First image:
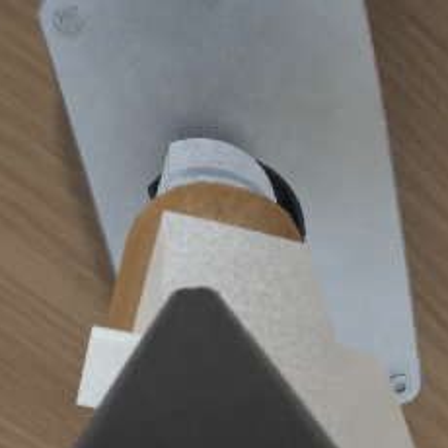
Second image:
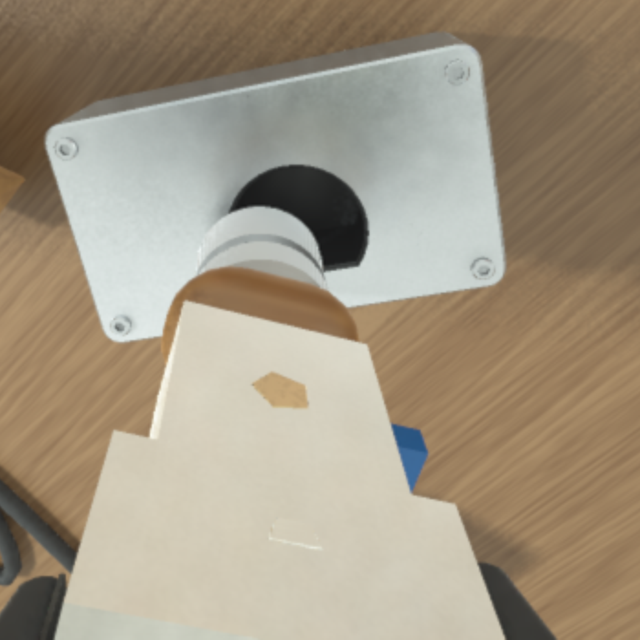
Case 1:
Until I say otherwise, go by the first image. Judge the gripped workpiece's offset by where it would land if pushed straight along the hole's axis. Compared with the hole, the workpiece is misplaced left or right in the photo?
Left

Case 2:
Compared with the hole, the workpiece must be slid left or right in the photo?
Right

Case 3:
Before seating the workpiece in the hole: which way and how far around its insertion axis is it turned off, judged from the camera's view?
clockwise 28°

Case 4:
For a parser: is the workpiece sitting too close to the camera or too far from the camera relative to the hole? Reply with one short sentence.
It is too close to the camera.

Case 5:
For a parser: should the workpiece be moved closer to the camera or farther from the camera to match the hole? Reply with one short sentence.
It should be moved farther from the camera.

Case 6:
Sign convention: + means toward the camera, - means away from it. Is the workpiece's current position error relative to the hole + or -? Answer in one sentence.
The error is +.

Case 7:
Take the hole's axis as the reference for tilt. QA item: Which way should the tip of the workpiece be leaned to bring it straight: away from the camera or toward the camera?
The tip should be leaned 6° away from the camera.
